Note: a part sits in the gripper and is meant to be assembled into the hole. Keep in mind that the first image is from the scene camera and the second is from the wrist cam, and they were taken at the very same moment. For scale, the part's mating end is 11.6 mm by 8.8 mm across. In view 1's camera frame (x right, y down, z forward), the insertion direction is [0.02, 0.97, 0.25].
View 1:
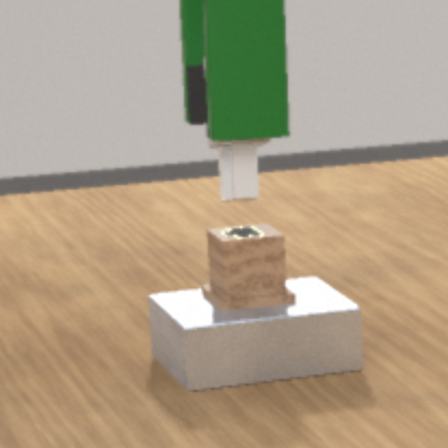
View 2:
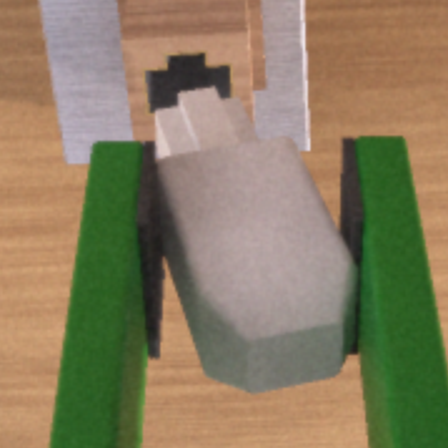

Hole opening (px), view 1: (245, 232)
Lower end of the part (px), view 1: (242, 200)
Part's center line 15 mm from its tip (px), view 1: (239, 145)
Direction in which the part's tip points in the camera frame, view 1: [0.05, 1.00, 0.00]
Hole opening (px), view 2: (188, 89)
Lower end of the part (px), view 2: (197, 122)
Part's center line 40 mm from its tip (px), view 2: (279, 322)
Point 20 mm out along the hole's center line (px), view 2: (184, 169)
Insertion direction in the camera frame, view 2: [-0.02, -0.58, 0.82]
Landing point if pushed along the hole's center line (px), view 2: (198, 89)
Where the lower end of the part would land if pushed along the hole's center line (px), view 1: (244, 231)
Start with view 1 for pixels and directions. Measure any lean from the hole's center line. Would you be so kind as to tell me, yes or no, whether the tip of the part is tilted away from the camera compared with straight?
No
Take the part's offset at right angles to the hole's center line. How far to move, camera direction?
1.4 mm toward the camera.
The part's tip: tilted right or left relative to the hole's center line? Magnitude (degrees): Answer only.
0°
